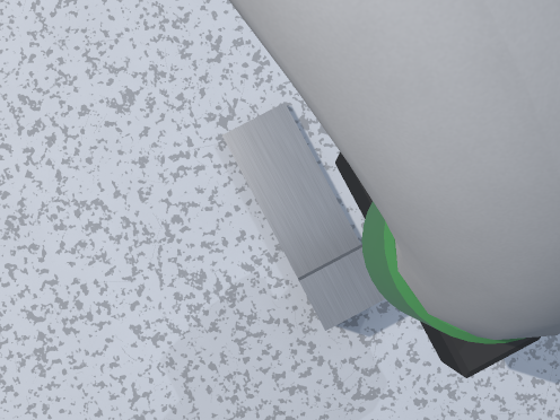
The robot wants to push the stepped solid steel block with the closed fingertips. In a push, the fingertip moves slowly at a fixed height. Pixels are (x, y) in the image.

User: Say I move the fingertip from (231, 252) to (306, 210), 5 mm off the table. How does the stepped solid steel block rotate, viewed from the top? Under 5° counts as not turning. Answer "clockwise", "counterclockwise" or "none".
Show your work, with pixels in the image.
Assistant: In the image, it goes mostly right.
The center of mass is at (325, 251).
The push's line passes above the center of mass.
Pushing right, above the center of mass, turns it clockwise.
Answer: clockwise
